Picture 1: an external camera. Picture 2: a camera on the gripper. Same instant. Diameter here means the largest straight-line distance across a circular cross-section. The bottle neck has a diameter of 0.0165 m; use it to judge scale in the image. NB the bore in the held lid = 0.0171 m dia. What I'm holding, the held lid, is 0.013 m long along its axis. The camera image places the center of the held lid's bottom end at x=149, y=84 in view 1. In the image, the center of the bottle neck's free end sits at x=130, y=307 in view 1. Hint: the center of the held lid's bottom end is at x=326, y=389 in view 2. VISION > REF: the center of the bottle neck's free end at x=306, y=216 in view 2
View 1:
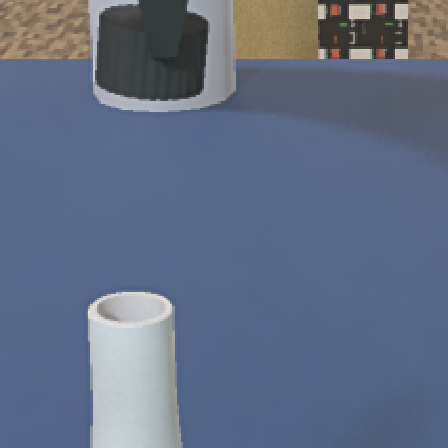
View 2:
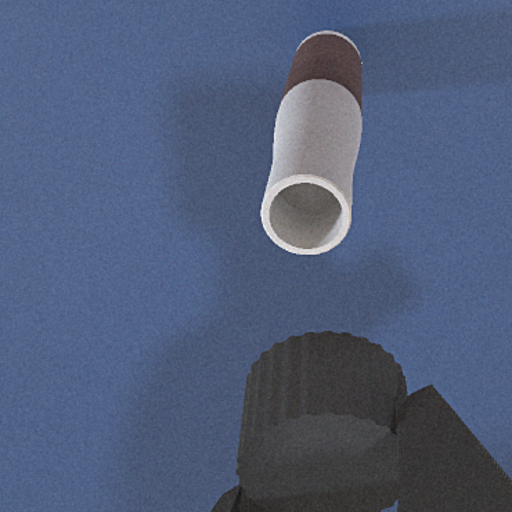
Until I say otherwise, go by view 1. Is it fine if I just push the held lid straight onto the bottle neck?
Not yet. Tilt the held lid's tail end 7° left, pivoting on its leading end. Shift the held lid 5.2 mm left and 3.0 mm towards the camera. Then guide it straight on.
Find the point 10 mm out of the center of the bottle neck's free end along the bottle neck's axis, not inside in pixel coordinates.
x=128, y=259
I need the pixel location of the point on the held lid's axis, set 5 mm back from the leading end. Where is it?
x=151, y=58
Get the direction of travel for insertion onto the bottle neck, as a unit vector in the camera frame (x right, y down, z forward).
[0.04, 0.98, 0.21]
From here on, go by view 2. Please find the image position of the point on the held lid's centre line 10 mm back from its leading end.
x=326, y=452
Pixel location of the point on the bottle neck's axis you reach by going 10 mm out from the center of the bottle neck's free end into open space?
x=302, y=243
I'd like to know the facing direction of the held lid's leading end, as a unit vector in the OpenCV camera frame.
[-0.02, -0.61, 0.80]
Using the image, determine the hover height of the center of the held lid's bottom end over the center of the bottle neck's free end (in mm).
43.9
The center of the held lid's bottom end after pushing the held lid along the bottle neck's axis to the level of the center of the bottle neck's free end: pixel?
x=335, y=229
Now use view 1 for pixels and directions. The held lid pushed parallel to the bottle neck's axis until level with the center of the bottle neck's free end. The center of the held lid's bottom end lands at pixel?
x=156, y=300
